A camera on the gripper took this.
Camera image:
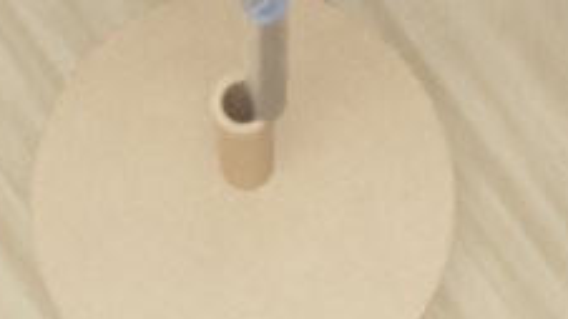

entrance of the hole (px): (242, 101)
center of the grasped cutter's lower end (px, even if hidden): (266, 103)
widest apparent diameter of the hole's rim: 43 px
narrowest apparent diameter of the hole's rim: 42 px
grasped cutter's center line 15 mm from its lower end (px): (265, 57)
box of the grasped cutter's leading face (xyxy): [250, 87, 282, 120]
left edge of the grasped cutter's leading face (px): (250, 104)
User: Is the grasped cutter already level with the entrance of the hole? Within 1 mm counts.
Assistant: yes
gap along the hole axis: 0 mm
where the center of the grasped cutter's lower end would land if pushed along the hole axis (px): (266, 104)
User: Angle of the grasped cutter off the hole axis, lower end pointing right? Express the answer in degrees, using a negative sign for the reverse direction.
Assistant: -1
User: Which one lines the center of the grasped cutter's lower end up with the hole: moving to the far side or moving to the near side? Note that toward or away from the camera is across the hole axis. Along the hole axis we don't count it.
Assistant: far side
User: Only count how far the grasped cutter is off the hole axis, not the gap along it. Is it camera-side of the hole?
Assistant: Yes.
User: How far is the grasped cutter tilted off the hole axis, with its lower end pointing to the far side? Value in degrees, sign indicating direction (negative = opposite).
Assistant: 0
